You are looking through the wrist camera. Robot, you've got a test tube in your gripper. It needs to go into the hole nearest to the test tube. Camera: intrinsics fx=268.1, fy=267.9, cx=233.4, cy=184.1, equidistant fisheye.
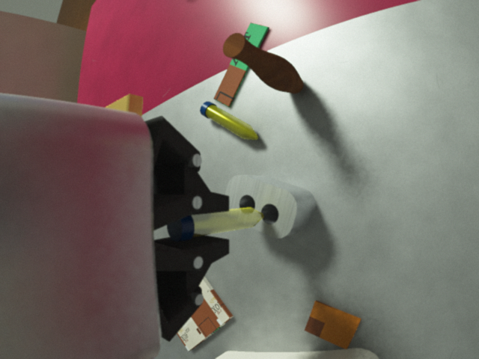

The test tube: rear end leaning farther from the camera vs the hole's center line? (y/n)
yes

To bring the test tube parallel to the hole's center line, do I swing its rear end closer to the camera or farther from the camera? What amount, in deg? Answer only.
8° closer

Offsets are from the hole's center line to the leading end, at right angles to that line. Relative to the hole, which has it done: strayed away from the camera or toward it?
away

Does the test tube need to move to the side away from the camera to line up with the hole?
No

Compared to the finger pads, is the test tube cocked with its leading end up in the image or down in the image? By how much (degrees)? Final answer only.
0°

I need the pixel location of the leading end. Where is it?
(261, 215)

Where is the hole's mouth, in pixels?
(269, 214)

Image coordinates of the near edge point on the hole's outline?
(278, 212)

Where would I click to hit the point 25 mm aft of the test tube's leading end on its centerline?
(228, 220)

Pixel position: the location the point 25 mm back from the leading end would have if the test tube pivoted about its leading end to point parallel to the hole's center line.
(233, 220)

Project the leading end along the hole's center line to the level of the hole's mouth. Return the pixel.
(263, 215)
